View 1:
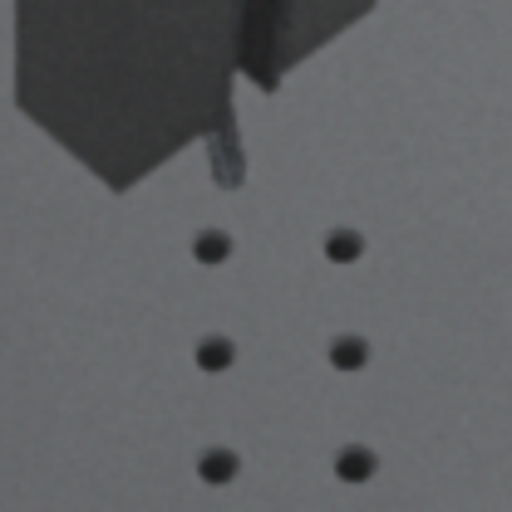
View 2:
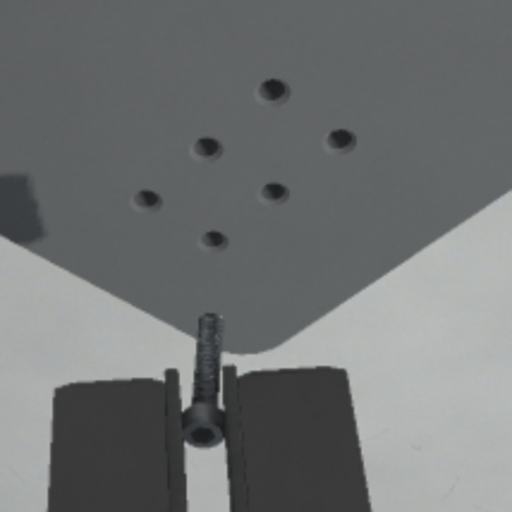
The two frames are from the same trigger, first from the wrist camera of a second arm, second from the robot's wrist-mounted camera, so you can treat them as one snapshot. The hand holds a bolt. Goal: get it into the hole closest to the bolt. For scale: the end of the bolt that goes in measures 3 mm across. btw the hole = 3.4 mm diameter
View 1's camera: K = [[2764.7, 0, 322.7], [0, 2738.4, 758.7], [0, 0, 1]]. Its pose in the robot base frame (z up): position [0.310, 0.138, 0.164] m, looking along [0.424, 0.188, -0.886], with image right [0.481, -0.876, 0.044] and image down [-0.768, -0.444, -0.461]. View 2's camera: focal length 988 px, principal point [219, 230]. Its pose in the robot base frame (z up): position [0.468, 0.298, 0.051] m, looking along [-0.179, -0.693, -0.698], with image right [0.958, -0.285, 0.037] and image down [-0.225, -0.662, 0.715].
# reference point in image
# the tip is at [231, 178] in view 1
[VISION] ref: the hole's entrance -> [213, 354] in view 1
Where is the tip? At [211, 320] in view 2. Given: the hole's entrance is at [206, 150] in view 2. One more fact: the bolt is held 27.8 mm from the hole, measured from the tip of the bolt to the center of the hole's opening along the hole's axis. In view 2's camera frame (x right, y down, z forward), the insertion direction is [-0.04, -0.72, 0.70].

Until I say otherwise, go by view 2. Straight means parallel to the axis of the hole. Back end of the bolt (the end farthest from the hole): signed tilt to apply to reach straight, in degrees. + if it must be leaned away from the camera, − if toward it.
9.4°
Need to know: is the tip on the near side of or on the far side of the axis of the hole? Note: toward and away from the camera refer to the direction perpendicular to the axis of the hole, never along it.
far side
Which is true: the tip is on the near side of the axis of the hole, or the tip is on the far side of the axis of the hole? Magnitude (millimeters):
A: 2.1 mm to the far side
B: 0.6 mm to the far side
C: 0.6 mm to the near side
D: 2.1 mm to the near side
A
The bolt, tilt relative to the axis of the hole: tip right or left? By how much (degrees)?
4.3 deg right
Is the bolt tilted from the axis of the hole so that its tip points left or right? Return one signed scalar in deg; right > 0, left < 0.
4.3
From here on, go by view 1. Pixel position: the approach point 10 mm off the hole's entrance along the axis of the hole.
[214, 289]
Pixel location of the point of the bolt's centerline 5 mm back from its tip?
[222, 137]
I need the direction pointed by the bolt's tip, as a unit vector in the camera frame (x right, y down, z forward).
[0.13, 0.51, 0.85]
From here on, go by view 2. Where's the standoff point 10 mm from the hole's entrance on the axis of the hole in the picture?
[208, 201]
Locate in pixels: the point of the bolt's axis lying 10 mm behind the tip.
[206, 382]
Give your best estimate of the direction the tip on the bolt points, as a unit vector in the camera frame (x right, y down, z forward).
[0.04, -0.59, 0.80]
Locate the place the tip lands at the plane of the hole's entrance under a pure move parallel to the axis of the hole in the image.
[204, 161]
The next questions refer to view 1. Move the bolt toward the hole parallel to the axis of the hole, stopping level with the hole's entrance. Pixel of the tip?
[227, 368]
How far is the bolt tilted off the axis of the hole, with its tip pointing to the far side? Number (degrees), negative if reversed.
-3.5
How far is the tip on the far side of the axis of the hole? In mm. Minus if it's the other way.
-1.6
